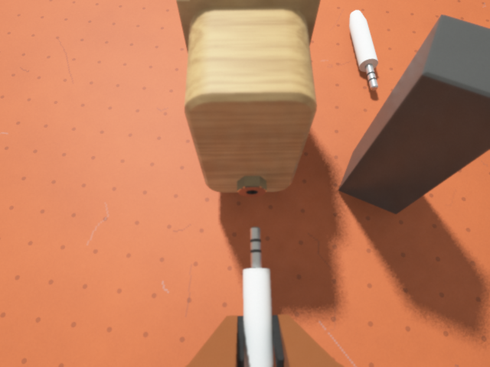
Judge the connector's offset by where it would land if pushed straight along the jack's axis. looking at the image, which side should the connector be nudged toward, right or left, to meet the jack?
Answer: left

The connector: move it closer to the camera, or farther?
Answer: Closer

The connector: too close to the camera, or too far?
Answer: Too far

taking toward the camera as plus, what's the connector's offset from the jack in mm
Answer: -1.9 mm
